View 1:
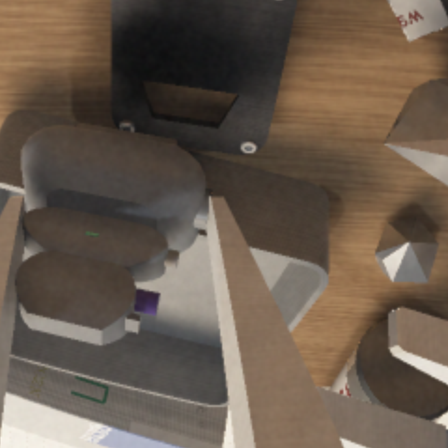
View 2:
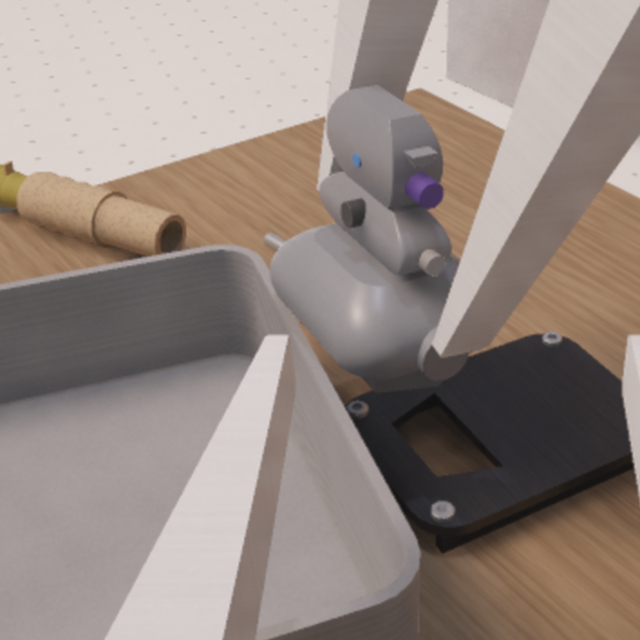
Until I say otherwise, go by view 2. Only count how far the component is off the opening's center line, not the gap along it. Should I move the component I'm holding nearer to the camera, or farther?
I should move it nearer.
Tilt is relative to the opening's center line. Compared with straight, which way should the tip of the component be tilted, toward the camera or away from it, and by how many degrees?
Away from the camera, 2.7°
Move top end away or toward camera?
toward
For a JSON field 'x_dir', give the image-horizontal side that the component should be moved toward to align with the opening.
right
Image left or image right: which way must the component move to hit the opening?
Image right
